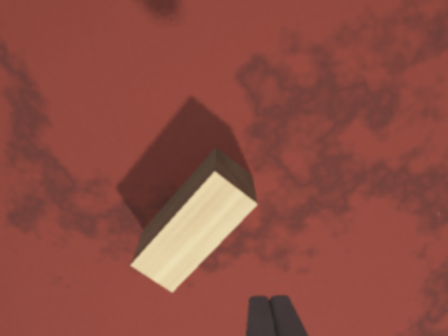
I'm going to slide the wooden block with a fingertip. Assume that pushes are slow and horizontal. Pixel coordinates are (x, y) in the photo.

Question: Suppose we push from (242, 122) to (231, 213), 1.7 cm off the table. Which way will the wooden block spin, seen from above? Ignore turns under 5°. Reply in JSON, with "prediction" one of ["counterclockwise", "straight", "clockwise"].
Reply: {"prediction": "clockwise"}
